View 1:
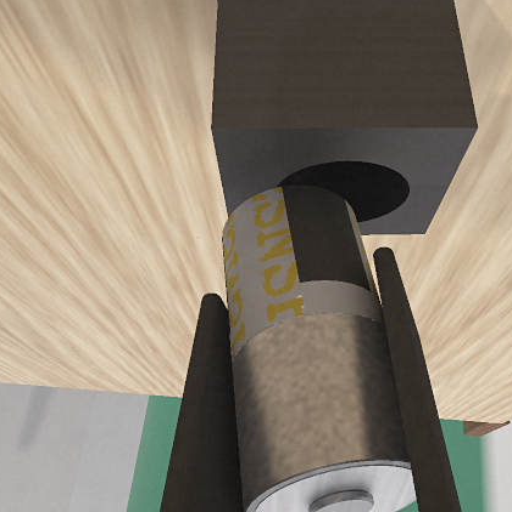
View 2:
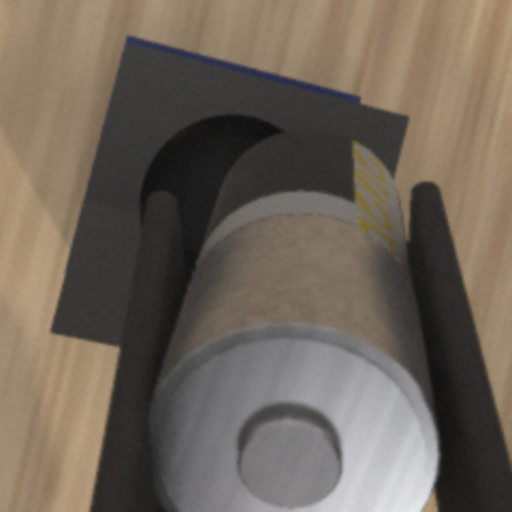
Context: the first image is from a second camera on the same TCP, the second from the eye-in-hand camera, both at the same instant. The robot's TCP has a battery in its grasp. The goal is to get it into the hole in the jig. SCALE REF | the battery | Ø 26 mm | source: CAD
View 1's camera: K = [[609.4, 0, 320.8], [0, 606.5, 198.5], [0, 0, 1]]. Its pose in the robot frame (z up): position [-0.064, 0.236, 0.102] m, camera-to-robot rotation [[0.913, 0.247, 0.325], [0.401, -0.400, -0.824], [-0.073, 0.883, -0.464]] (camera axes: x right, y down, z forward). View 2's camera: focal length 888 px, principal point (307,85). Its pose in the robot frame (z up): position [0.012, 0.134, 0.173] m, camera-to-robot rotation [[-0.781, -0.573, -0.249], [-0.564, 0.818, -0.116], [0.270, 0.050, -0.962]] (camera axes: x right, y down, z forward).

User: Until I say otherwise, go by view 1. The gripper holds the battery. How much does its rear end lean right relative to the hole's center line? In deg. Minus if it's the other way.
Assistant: 7.9
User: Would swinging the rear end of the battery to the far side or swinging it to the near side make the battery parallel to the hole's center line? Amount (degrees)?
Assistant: far side, 17.0°
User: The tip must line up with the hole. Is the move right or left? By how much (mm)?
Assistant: right, 10.4 mm
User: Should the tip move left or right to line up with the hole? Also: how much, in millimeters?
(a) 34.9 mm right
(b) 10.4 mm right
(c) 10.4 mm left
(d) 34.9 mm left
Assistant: b
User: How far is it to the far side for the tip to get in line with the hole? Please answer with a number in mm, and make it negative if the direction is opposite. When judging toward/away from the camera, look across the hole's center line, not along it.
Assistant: -1.3
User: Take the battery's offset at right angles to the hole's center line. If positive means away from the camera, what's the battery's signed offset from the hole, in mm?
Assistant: +1.3 mm
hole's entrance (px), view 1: (341,195)
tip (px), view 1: (289,232)
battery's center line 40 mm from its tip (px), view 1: (326,431)
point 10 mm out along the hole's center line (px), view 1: (344,242)
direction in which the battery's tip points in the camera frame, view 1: [-0.17, -0.70, 0.69]
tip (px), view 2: (309,215)
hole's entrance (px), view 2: (231,204)
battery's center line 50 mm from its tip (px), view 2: (290,456)
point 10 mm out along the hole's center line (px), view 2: (237,216)
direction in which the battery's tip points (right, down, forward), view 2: [0.03, -0.28, 0.96]
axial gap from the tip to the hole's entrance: 6.9 mm
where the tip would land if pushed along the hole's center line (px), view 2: (301,207)
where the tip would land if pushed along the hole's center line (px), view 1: (289,201)
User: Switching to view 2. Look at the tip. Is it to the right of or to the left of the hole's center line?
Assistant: right
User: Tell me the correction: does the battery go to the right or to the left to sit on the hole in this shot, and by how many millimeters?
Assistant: To the left, 10.4 millimeters
